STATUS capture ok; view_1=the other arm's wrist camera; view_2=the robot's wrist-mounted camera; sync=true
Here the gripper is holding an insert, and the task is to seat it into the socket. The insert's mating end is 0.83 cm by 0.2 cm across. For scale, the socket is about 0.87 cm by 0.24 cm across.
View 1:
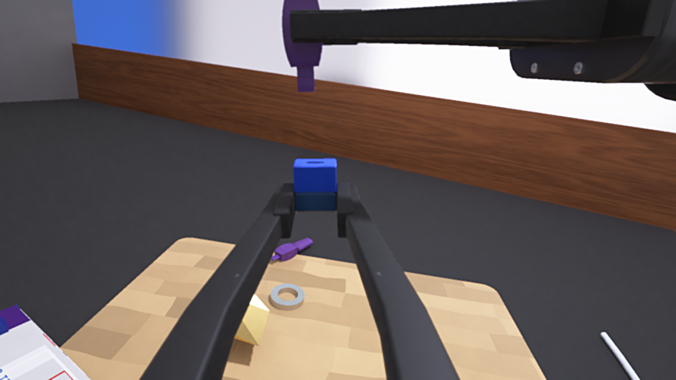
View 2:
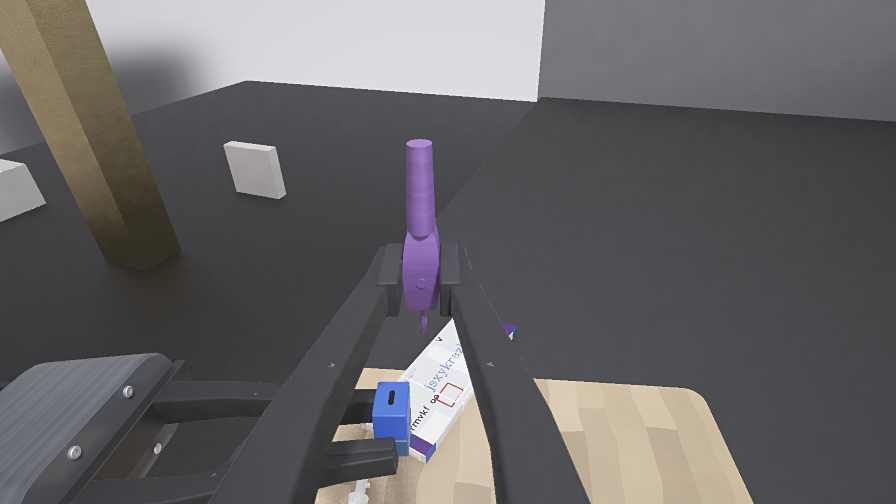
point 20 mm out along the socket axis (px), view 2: (388, 358)
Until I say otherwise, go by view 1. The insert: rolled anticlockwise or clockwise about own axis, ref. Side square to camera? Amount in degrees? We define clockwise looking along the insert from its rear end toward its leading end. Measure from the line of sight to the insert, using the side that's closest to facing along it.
Hard to tell from this view: probably between 27° clockwise and 1° anticlockwise. I'd look again from closer, or from another side.
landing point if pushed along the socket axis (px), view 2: (425, 390)
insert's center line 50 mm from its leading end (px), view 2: (420, 206)
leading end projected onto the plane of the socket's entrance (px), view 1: (308, 155)
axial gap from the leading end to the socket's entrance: 31.8 mm
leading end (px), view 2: (423, 327)
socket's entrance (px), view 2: (391, 397)
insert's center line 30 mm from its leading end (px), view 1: (302, 24)
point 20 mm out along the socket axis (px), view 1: (314, 120)
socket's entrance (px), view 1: (315, 162)
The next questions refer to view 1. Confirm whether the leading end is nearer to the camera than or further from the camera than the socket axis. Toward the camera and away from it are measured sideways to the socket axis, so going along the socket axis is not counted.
further
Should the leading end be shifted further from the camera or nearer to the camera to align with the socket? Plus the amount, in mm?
nearer, 14.2 mm
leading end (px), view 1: (306, 91)
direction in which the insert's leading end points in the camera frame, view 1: [0.03, 0.95, 0.32]
